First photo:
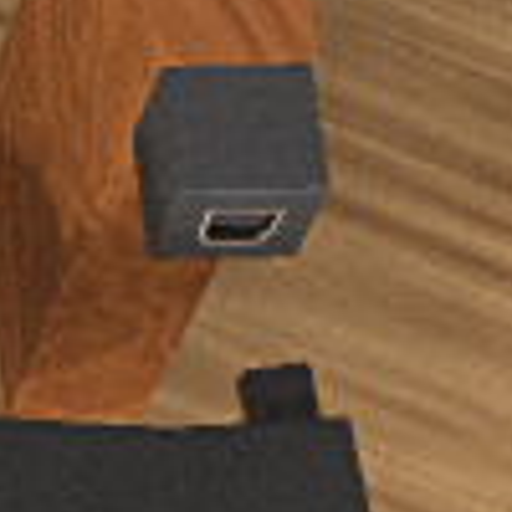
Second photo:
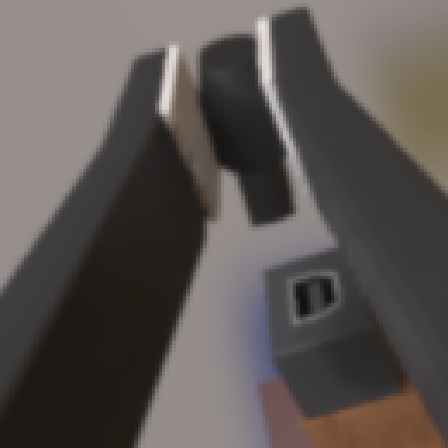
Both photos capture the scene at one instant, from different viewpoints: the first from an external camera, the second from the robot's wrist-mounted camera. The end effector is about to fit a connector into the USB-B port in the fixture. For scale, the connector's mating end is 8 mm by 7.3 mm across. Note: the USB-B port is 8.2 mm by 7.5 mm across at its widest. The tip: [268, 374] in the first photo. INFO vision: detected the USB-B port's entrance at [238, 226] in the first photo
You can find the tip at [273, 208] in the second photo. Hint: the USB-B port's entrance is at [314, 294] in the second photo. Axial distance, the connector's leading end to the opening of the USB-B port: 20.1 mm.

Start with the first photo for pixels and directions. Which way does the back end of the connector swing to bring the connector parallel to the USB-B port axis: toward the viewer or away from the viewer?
Toward
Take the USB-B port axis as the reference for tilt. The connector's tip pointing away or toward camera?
toward
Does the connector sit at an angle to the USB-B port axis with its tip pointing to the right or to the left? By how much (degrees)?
4 degrees left
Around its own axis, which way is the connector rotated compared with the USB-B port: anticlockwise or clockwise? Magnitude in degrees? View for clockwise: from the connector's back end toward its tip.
1 degree clockwise
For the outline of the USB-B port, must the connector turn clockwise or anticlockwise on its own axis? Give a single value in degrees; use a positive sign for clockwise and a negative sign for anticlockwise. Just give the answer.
-1
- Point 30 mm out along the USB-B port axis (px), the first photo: [272, 449]
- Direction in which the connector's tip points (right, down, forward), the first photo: [-0.14, -0.94, 0.30]
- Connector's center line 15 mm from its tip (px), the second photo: [251, 130]
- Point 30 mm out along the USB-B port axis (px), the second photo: [252, 167]
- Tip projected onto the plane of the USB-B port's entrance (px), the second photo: [314, 290]
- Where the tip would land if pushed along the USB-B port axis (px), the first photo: [245, 226]
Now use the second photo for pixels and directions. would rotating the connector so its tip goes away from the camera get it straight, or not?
yes
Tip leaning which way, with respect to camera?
Toward the camera.
